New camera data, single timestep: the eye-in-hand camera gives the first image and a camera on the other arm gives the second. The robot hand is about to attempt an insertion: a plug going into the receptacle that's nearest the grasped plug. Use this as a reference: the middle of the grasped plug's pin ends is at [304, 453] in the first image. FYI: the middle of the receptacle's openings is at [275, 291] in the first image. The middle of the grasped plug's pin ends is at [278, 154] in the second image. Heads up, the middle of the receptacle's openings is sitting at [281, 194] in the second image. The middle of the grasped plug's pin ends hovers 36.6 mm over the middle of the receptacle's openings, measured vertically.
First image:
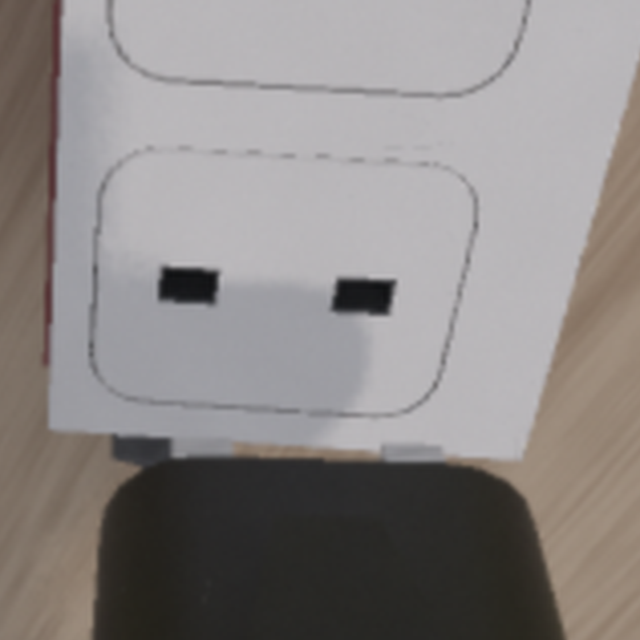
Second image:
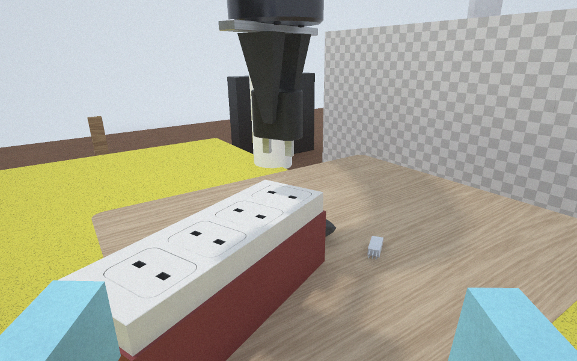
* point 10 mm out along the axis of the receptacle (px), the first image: [278, 334]
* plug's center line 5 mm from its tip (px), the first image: [307, 481]
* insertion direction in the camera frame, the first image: [0.07, -0.66, 0.75]
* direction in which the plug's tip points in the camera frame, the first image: [0.07, -0.66, 0.75]
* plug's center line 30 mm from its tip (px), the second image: [277, 118]
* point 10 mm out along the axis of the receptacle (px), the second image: [281, 183]
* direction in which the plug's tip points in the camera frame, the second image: [0.02, 0.94, 0.35]
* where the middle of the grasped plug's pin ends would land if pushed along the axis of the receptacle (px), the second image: [279, 195]
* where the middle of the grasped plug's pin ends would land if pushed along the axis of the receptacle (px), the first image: [288, 277]
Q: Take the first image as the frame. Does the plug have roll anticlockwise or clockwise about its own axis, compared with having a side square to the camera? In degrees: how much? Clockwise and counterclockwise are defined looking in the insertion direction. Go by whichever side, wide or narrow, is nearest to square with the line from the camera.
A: clockwise, 9 deg
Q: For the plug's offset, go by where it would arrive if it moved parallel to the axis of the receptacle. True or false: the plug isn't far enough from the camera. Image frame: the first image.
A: True
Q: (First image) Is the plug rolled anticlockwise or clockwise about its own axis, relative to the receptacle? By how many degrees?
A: anticlockwise, 2 deg
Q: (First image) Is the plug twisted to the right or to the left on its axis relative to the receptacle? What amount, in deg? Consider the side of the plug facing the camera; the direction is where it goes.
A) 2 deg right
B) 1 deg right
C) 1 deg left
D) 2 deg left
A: D
